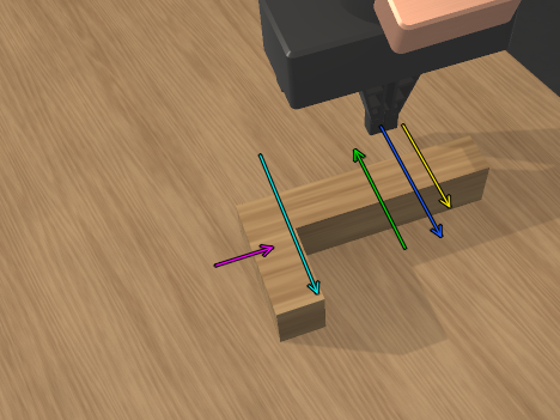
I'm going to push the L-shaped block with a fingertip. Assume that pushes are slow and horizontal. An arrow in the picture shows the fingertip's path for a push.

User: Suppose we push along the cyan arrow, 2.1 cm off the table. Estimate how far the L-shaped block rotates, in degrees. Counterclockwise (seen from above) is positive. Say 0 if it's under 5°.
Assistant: 41

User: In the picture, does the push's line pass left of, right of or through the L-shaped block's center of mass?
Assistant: Left of it

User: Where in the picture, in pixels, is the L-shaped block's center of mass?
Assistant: [346, 221]

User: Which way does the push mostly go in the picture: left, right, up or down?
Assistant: down

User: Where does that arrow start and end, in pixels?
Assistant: From [260, 155] to [317, 292]
